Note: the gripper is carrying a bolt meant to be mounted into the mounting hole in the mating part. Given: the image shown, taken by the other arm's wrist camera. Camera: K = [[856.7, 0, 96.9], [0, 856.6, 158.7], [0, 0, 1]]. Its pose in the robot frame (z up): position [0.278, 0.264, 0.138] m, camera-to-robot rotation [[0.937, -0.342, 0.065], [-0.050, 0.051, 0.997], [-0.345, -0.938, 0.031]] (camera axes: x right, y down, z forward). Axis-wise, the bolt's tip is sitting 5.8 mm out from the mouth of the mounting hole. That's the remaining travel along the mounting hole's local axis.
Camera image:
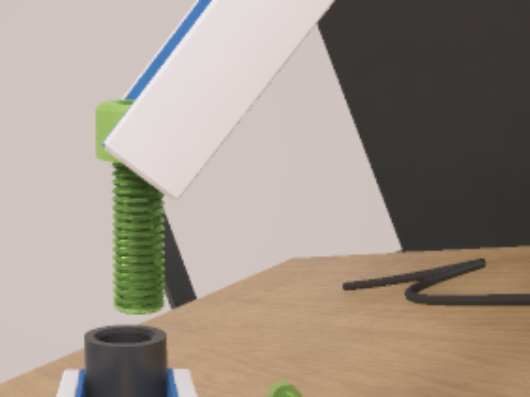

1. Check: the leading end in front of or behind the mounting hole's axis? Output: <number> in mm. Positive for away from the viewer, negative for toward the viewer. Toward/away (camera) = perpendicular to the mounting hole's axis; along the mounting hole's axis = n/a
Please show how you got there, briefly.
Leading end at (138, 306), mounting hole at (125, 335)
Gap along the axis ≈ 5.8 mm
Pushed straight in, it lands at (139, 336)
Its miss has a component of 1.5 px toward the viewer
Scale that way ≈ 1.4 px/mm
Offset = 1.5 / 1.4 = 1.1 mm
Answer: -1.1

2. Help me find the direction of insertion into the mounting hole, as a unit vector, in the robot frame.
[-0.31, 0.11, -0.94]

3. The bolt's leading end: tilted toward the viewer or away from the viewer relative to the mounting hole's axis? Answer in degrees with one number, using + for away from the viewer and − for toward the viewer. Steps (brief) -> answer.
If it were straight, the bolt would be seen about 77° from end-on
It's seen about 71° from end-on
Its rear end leans 77 - 71 = 6° toward the viewer, so its leading end points away from the viewer
Answer: 6

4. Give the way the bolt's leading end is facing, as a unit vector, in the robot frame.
[-0.31, 0.22, -0.92]

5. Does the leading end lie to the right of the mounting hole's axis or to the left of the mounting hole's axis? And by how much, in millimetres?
right, 2.7 mm

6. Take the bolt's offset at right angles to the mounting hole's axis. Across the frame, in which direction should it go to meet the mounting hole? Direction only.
left
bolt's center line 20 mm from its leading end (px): (138, 203)
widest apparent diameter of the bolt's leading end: 50 px
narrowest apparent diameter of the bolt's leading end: 17 px
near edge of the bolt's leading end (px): (139, 314)
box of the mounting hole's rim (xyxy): [98, 328, 151, 342]
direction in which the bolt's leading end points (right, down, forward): [0.01, 0.99, 0.17]
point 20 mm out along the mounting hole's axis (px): (122, 231)
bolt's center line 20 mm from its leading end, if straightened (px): (136, 201)
